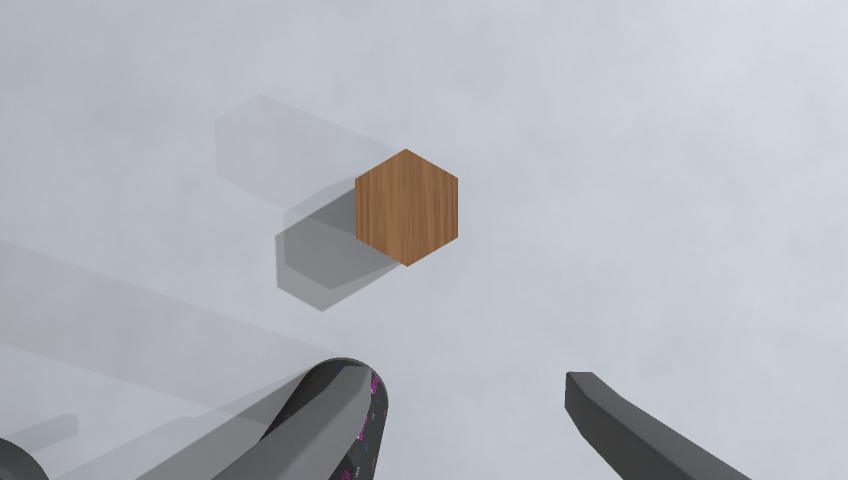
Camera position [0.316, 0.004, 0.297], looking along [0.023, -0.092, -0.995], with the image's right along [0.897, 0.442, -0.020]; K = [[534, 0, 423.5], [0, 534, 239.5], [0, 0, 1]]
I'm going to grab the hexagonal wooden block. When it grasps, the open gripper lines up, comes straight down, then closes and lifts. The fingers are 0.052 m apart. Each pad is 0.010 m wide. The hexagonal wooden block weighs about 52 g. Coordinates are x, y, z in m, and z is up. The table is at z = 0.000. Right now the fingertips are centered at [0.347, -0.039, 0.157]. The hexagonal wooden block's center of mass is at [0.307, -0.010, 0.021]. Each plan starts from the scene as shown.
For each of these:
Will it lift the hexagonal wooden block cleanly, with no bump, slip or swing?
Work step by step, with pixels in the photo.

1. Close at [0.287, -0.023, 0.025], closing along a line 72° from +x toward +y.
Open fingertips: [326, 248] and [396, 175]
Their height above the table: 0.025 m
Way in: a finger hits the hexagonal wooden block at [412, 170].
Answer: No

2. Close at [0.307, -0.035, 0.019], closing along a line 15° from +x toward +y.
Open fingertips: [338, 240] and [436, 259]
Their height above the table: 0.019 m
Way in: clear.
The fingers overlap it by 0.023 m from their tips.
They meet a corner or a slope.
That's too steep for friction to hold.
Answer: No
